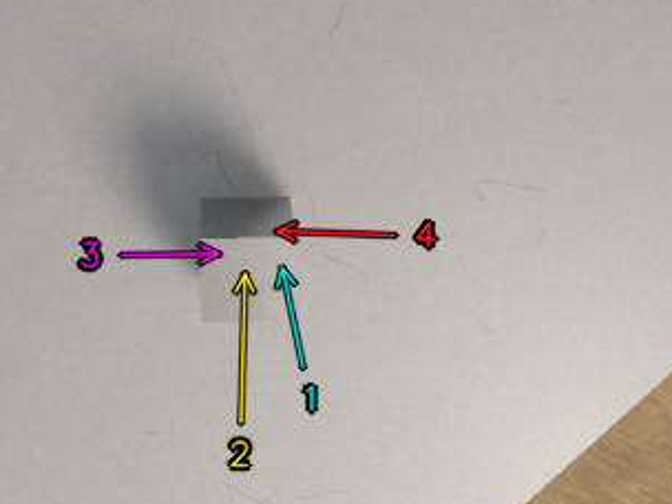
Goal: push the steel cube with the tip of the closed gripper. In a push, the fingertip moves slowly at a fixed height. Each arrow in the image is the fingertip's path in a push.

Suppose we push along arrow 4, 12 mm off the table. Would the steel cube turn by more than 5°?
Yes
